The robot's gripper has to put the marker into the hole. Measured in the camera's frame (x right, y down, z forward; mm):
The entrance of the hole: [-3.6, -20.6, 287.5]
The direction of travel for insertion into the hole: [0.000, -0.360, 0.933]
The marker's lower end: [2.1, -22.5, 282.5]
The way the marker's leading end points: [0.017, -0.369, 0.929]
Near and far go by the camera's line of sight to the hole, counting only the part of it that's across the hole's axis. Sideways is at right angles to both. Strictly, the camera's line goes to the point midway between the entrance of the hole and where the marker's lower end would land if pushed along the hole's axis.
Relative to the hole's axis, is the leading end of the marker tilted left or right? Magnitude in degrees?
1° right

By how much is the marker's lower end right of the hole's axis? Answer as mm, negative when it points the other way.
+6

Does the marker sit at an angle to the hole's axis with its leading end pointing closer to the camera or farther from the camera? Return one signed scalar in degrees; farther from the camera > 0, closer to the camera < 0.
-1

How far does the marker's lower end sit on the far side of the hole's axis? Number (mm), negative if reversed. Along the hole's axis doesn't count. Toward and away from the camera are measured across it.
-4
